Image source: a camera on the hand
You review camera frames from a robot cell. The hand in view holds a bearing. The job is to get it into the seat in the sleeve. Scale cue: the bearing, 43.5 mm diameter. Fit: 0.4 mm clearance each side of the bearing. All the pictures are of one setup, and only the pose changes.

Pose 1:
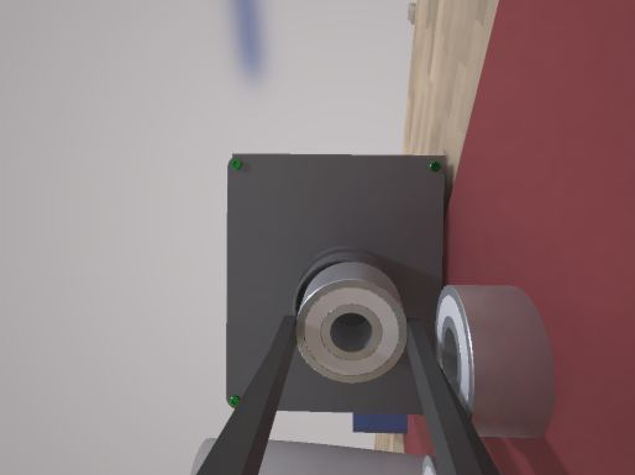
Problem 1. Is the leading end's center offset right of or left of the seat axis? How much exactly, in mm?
Right, 3.5 mm
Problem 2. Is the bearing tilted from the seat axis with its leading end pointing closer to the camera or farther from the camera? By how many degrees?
Closer, 9°
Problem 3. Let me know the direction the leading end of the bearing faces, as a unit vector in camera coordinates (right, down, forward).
[0.02, -0.18, 0.98]
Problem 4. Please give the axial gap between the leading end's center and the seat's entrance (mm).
5.3 mm

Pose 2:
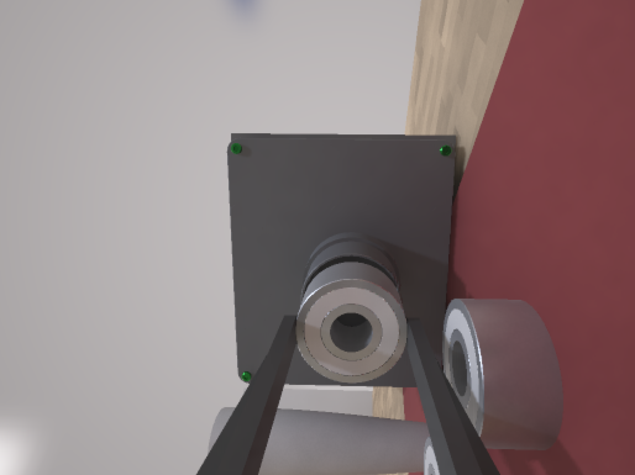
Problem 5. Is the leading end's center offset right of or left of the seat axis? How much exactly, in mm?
Right, 0.3 mm
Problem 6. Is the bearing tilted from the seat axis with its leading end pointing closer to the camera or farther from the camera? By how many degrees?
0°
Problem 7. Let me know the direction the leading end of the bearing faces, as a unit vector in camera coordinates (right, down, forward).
[0.02, -0.18, 0.98]
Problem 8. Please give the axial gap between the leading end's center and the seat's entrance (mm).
7.2 mm

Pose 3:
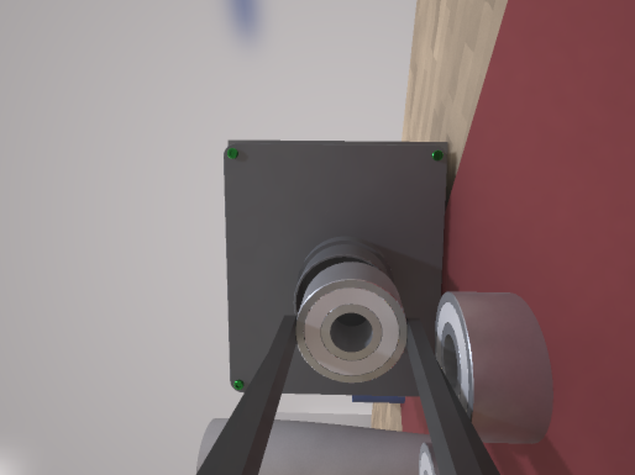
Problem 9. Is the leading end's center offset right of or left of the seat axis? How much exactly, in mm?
Right, 3.4 mm
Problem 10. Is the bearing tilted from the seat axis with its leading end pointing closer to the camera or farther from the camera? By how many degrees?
Closer, 4°
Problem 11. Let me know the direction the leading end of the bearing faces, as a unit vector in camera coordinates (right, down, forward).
[0.02, -0.18, 0.98]
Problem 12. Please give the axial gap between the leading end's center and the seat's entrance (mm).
6.5 mm

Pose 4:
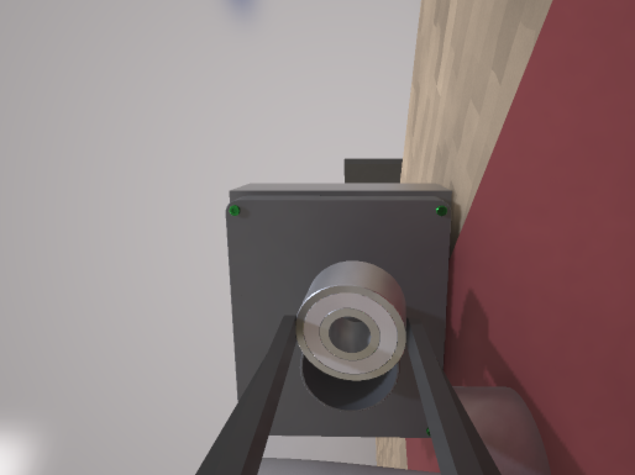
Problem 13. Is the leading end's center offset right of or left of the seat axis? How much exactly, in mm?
Right, 2.6 mm
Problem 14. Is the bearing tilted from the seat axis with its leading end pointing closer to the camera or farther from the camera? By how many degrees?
Closer, 7°
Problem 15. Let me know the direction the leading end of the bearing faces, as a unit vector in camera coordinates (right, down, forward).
[0.14, -0.30, 0.94]
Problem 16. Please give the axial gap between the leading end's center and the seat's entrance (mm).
3.9 mm

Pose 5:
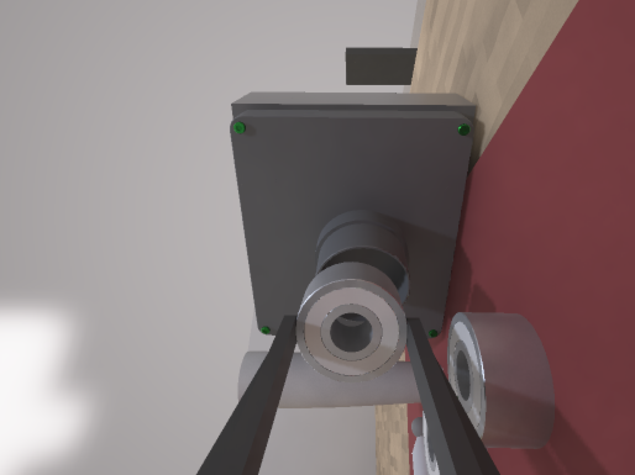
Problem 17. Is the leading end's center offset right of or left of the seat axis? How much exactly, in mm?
Left, 5.1 mm
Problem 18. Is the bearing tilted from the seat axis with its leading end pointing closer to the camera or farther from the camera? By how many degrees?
Farther, 16°
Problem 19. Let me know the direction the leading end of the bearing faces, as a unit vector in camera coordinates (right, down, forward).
[0.02, -0.18, 0.98]
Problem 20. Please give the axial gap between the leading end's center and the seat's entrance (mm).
17.6 mm

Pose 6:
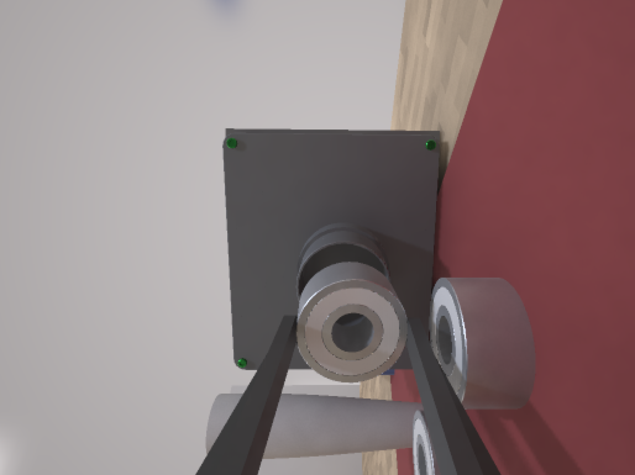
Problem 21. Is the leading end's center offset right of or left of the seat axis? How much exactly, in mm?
Right, 1.6 mm
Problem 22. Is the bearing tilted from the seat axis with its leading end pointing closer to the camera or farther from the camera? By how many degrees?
0°
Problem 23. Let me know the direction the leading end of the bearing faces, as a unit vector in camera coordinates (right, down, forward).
[-0.07, -0.19, 0.98]
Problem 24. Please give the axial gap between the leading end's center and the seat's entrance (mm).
18.6 mm

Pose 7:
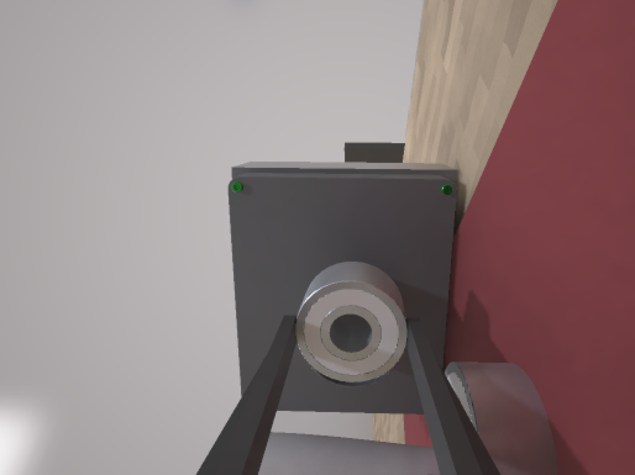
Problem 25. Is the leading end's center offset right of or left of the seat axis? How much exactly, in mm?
Right, 0.2 mm
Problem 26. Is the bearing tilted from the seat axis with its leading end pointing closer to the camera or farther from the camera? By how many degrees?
0°
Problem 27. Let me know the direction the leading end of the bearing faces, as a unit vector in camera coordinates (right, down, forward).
[0.07, -0.22, 0.97]
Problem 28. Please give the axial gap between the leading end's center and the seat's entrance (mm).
5.5 mm

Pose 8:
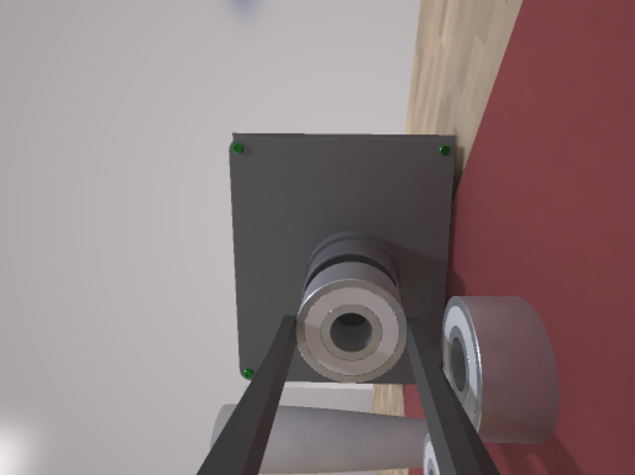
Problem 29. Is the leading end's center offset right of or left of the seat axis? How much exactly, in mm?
0.0 mm
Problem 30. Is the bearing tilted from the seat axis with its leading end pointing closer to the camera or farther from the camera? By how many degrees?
0°
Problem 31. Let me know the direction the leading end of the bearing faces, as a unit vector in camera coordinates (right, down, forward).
[0.02, -0.18, 0.98]
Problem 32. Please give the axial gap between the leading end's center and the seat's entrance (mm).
9.5 mm
